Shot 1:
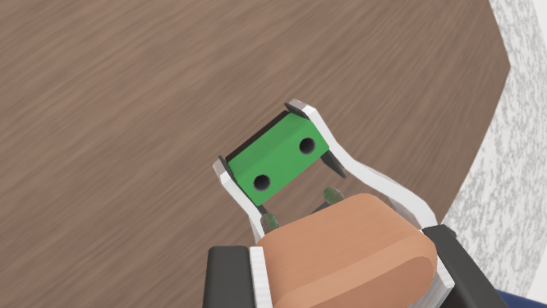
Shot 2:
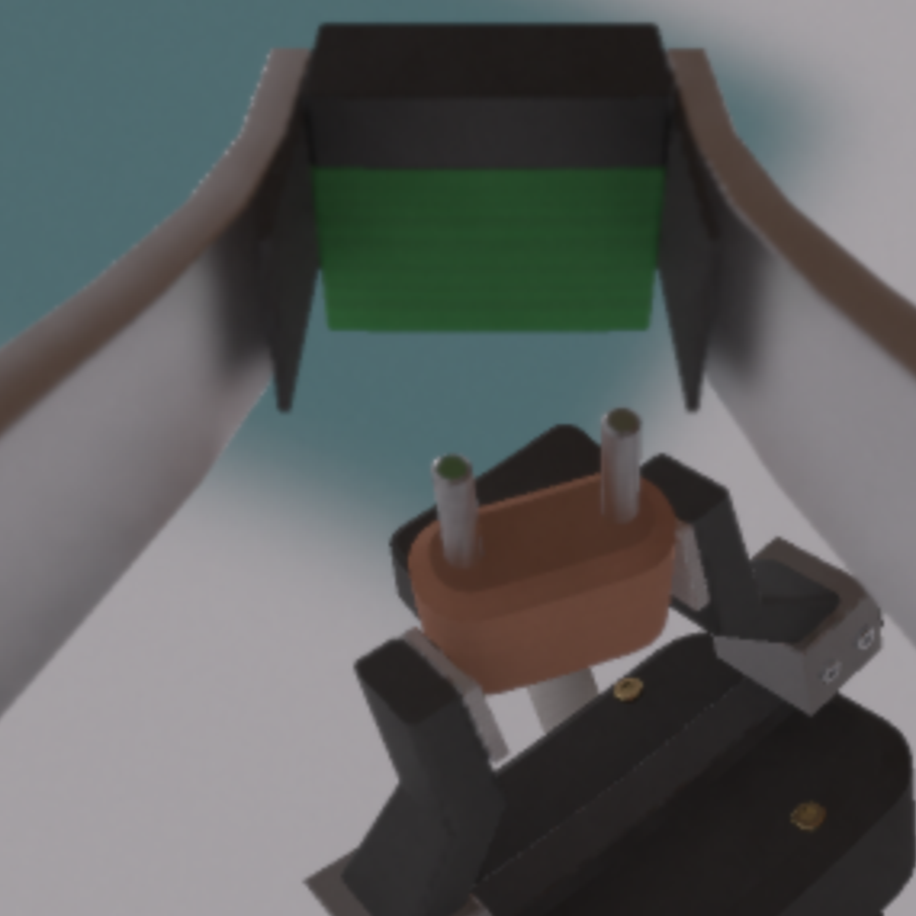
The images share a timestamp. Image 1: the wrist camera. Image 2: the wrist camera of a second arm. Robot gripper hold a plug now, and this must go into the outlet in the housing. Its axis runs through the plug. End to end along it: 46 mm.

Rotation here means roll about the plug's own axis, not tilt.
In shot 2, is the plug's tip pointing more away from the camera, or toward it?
toward
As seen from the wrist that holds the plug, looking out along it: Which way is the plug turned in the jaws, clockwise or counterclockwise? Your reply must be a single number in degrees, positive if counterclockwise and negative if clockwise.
22
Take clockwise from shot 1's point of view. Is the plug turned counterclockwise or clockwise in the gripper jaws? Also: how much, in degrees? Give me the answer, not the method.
counterclockwise, 22 degrees
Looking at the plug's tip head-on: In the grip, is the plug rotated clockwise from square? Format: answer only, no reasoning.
yes
